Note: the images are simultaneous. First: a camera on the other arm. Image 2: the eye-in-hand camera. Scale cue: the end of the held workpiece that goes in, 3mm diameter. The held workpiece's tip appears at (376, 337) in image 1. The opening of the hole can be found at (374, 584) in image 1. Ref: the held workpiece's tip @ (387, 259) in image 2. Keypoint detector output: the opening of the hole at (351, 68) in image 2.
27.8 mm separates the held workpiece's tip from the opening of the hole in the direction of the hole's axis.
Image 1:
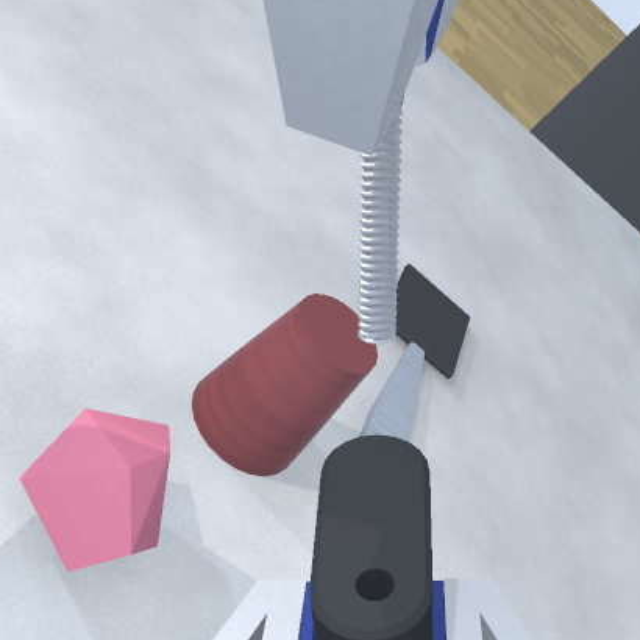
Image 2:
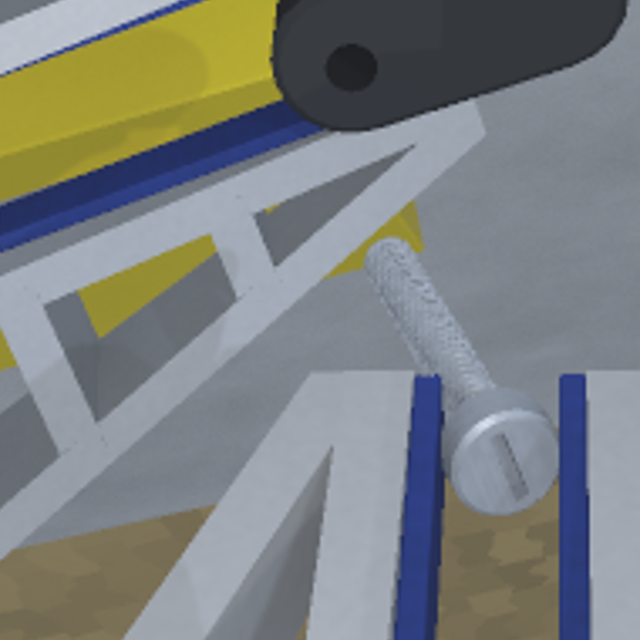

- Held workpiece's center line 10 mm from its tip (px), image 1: (379, 211)
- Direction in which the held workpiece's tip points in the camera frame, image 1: [-0.04, 0.91, 0.41]
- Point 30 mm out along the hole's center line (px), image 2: (345, 277)
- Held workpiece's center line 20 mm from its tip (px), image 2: (490, 433)
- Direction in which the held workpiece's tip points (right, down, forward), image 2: [-0.30, -0.27, 0.92]
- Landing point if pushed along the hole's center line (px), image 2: (386, 68)
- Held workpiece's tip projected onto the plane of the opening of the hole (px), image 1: (384, 564)

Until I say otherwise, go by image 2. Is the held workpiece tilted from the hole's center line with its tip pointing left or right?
Left

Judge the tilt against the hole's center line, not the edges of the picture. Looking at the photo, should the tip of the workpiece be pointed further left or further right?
It should be pointed further right.

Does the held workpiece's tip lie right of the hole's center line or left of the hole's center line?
Right

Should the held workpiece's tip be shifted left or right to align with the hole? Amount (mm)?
Left, 2 mm

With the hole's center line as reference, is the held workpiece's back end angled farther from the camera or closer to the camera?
Closer

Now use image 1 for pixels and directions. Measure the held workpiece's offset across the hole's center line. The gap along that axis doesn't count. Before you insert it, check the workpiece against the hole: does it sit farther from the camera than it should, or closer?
Farther
